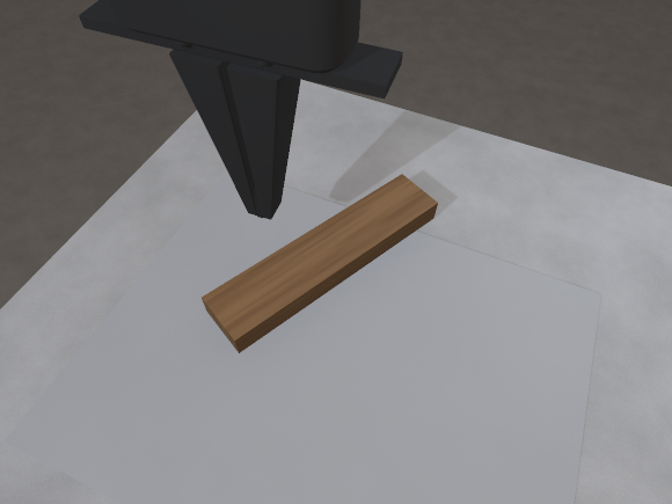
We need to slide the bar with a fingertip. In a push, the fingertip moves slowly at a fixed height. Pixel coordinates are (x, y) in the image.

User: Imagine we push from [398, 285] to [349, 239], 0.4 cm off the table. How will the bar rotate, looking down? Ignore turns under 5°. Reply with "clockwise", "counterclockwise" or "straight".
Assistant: counterclockwise
